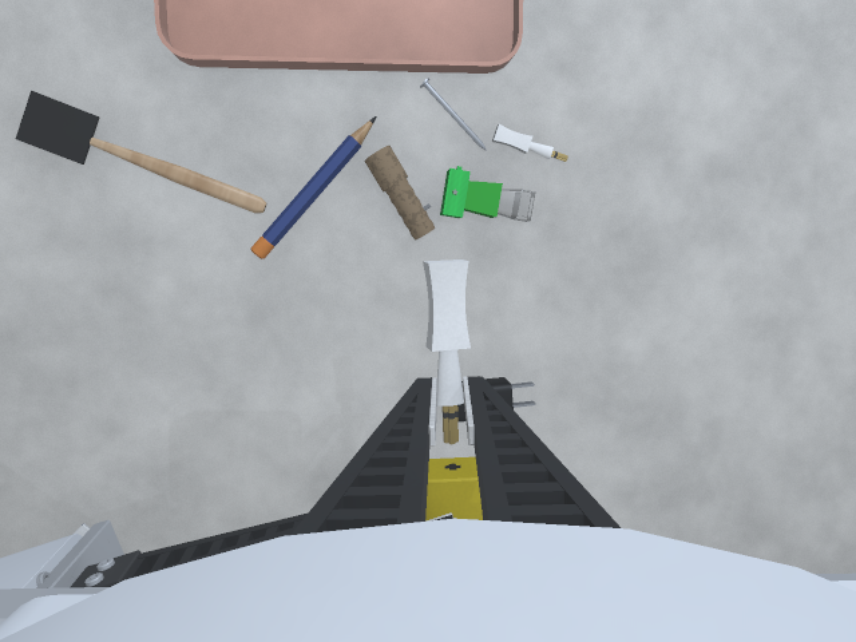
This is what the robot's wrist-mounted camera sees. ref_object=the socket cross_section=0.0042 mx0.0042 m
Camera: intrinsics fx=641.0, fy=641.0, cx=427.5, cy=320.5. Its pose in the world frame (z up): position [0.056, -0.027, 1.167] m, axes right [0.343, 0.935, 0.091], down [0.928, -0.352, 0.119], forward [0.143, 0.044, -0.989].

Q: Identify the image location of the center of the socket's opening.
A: (452, 466)
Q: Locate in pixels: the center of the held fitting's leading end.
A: (451, 442)
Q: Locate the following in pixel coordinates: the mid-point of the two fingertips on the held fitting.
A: (450, 385)
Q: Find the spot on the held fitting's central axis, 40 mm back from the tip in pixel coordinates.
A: (446, 295)
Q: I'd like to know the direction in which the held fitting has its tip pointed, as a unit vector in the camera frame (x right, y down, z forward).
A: [0.04, 0.98, 0.17]
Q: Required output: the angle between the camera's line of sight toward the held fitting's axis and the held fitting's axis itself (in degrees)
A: 70°
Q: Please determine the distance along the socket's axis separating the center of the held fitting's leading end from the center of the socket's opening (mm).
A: 4.1 mm
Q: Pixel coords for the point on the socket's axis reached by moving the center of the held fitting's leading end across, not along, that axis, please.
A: (452, 451)
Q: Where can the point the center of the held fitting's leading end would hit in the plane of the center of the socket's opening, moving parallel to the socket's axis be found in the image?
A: (451, 456)
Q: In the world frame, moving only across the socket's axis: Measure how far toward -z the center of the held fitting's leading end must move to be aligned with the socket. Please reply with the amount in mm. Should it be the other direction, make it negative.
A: -7.3
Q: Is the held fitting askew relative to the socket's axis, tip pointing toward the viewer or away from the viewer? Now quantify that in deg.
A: 0°
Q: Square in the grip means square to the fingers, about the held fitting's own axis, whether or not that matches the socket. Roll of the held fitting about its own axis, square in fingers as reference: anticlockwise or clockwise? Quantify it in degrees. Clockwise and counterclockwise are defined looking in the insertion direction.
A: Hard to tell from this view: somewhere between 2° clockwise and 41° anticlockwise. A closer look or another angle would help.
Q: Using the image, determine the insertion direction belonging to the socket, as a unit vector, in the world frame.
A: [0.95, -0.31, -0.05]
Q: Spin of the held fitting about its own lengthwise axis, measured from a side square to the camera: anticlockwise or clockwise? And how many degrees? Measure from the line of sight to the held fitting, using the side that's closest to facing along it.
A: Hard to tell from this view: probably between 20° clockwise and 24° anticlockwise. I'd look again from closer, or from another side.
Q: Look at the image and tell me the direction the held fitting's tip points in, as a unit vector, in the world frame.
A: [0.95, -0.31, -0.05]
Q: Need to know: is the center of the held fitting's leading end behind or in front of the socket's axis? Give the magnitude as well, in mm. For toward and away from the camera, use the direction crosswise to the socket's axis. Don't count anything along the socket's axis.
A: behind, 7.3 mm
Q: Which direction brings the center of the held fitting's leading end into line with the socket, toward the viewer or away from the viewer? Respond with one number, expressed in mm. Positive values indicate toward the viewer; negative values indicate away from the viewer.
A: 7.3
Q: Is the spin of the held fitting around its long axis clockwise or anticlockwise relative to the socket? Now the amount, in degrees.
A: Hard to tell from this view: somewhere between 15° clockwise and 28° anticlockwise. A closer look or another angle would help.
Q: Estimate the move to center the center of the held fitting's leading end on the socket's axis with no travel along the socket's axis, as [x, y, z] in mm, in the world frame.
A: [0.1, -0.7, 7.3]
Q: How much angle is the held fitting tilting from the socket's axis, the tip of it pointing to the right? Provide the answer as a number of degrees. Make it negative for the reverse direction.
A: 0
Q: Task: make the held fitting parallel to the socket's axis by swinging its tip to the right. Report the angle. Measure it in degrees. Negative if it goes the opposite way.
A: 0
